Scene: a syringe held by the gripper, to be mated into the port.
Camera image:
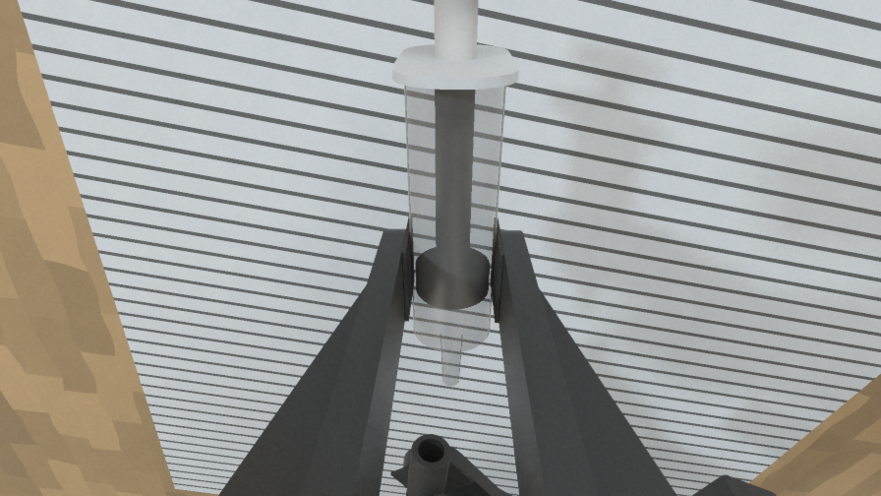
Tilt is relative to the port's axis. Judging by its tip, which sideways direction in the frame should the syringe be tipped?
Left

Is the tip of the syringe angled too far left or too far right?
Too far right

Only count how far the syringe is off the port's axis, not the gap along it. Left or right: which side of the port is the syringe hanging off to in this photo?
right

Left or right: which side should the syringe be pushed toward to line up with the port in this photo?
left

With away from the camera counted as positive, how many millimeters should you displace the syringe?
-14 mm

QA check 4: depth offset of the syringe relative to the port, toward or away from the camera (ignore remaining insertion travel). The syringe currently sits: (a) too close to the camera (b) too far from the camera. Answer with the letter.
b
